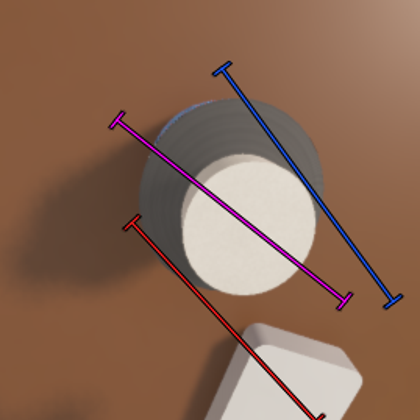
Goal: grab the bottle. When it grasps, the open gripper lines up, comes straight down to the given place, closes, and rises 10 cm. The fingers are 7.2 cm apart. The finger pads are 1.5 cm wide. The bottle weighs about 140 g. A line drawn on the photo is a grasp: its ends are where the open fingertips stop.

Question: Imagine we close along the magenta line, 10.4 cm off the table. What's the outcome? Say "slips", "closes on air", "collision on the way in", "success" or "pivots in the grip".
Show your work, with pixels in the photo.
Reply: Open fingertips: [116, 120] and [344, 301]
Way in: clear.
The fingers overlap it by 1.6 cm from their tips.
Width at the pads: 2.7 cm
Once gripped, the pads press on it head-on.
Weight: about 140 g
Center of mass: [219, 186], 0.1 cm horizontally from the middle of where it's gripped
The pads can hold that.
Answer: success
